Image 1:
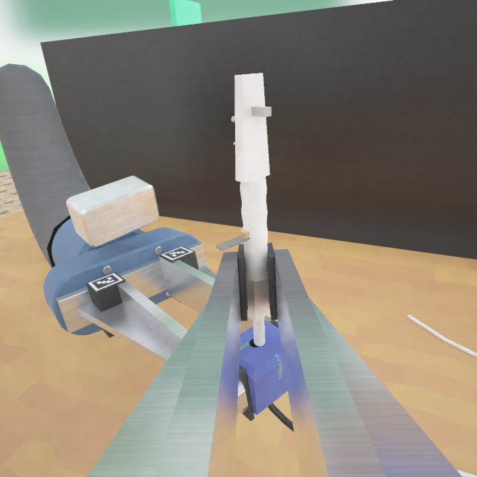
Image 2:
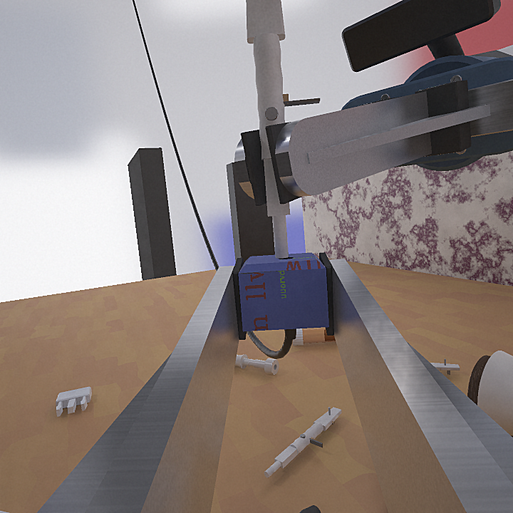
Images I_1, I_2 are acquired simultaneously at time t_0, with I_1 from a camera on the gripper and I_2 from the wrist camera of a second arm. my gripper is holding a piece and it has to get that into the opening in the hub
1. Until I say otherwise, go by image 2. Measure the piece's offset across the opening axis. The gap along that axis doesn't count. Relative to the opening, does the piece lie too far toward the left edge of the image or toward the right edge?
It lies too far toward the left edge.
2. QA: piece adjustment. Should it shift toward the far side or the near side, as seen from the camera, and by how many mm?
Near side, 1.0 mm
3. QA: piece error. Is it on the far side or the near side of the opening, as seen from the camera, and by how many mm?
Far side, 1.0 mm
